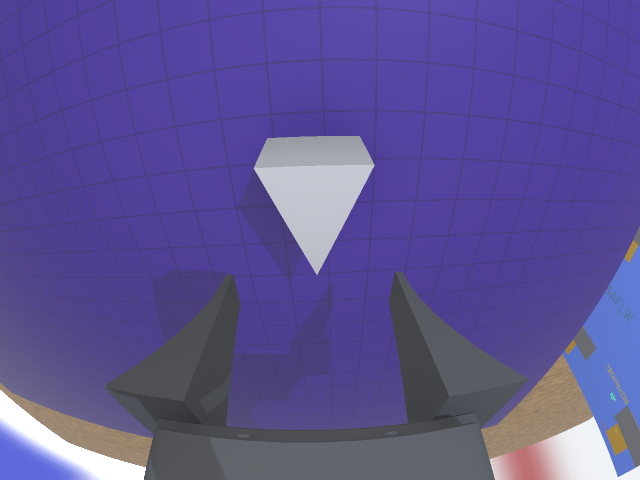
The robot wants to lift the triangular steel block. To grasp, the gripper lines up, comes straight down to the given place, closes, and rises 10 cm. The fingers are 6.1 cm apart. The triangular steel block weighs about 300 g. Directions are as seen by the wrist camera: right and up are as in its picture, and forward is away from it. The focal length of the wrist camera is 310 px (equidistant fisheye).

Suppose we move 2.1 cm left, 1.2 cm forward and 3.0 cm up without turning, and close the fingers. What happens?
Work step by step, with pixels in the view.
Open fingertips: (198, 215) and (336, 212)
Their height above the table: 2.4 cm
Way in: a finger hits the triangular steel block at (345, 213).
Answer: A finger hits the triangular steel block on the way in.

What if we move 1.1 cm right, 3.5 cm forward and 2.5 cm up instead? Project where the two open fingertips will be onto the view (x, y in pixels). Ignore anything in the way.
(275, 229) and (396, 227)
